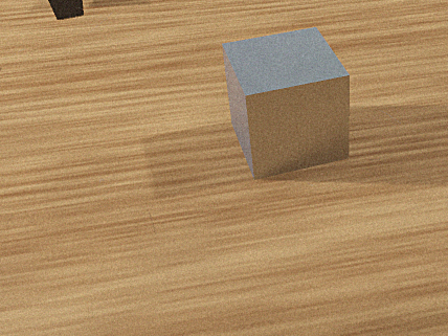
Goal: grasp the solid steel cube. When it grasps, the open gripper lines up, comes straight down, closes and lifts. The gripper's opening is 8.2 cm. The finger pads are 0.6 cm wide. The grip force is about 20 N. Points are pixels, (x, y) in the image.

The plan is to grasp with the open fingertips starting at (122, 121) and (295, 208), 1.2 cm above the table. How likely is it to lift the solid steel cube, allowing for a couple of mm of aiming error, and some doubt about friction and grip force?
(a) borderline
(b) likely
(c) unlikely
c
